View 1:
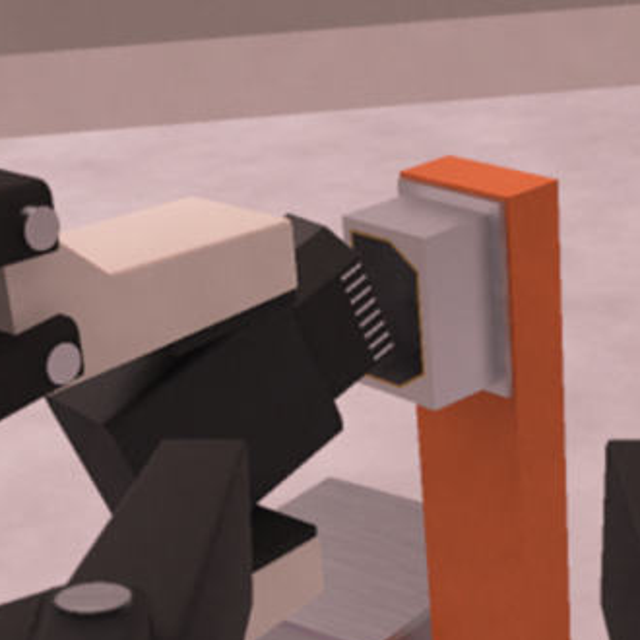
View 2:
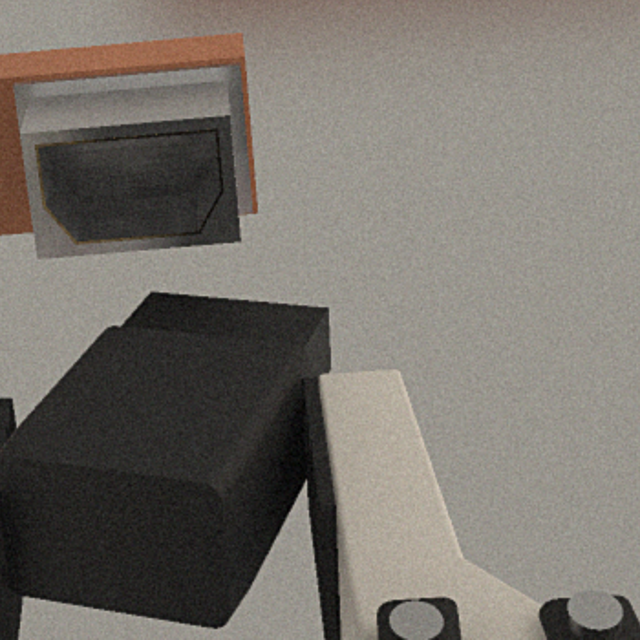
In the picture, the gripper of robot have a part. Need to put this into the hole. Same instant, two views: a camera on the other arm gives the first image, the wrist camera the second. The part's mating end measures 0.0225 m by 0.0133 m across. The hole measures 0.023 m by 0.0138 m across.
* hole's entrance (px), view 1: [388, 313]
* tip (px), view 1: [347, 290]
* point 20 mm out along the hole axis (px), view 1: [286, 353]
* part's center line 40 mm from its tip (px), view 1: [126, 470]
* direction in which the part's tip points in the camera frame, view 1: [0.69, -0.62, 0.37]
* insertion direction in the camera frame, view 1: [0.72, -0.36, 0.59]
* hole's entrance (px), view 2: [132, 188]
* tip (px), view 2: [241, 348]
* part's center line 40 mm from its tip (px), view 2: [116, 529]
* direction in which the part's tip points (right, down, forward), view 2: [0.34, -0.29, 0.89]
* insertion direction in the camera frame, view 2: [0.00, -0.33, 0.94]
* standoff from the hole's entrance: 19.3 mm
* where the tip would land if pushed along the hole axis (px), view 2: [236, 277]
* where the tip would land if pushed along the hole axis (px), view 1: [449, 252]
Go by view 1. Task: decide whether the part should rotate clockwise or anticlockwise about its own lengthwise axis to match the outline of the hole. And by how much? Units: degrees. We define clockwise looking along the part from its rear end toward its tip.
anticlockwise, 1.1°
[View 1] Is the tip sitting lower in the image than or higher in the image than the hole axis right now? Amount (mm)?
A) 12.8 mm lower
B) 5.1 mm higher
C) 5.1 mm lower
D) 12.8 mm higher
B
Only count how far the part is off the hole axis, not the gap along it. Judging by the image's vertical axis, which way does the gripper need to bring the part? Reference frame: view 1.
Down
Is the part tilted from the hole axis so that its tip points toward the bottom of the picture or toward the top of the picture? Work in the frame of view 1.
up
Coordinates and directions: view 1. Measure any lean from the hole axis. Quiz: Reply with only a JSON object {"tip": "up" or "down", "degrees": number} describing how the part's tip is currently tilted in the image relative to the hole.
{"tip": "up", "degrees": 16.5}
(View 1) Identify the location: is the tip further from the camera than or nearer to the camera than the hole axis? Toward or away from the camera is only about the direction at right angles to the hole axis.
nearer
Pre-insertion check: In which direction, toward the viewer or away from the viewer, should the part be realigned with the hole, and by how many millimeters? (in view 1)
Away from the viewer, 18.1 mm
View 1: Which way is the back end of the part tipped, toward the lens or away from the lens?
Away from the lens
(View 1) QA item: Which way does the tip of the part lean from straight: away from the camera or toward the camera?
The tip leans 11.7° toward the camera.
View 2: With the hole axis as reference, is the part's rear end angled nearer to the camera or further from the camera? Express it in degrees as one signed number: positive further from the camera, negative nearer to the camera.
-1.3
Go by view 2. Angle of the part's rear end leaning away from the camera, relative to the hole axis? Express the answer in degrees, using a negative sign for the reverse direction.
-1.3
